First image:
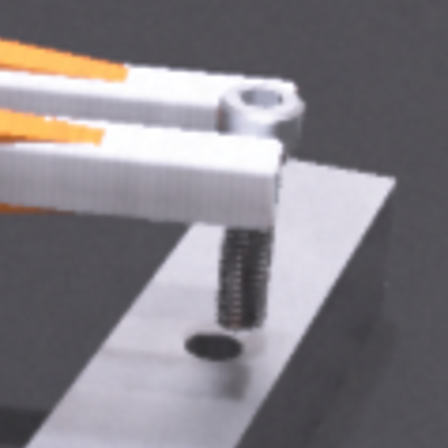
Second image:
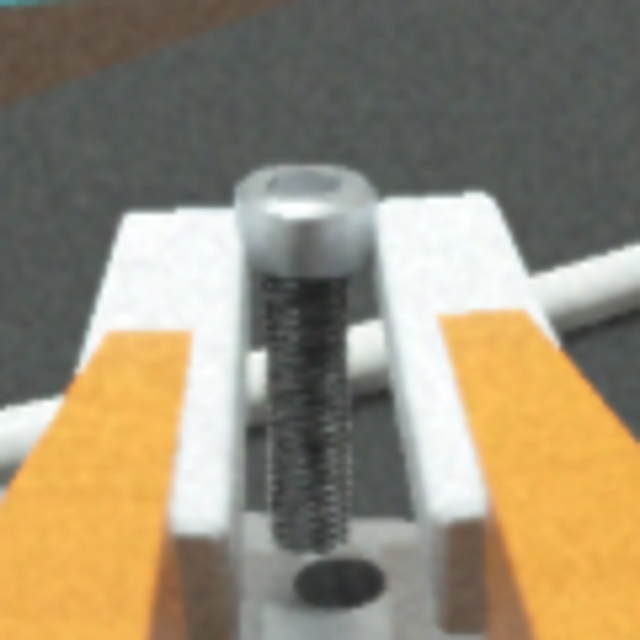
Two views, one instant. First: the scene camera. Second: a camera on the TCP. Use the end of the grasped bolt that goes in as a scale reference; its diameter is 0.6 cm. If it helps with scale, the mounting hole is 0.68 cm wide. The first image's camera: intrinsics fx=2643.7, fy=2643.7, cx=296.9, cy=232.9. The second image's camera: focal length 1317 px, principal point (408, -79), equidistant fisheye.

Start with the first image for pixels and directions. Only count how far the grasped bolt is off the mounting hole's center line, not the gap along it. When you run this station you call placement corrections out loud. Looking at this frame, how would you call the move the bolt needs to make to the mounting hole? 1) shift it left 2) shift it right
1
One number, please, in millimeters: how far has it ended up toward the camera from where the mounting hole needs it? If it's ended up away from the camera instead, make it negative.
-2 mm
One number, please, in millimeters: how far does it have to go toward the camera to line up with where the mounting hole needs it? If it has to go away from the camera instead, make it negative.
+2 mm
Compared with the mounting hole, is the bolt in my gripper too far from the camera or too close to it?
It's too far from the camera.
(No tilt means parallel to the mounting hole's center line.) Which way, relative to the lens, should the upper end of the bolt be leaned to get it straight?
Away from the lens
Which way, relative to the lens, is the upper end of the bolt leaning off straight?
Toward the lens
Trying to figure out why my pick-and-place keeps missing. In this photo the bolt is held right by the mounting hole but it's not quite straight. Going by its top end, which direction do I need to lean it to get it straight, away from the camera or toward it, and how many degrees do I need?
Away from the camera, 2°
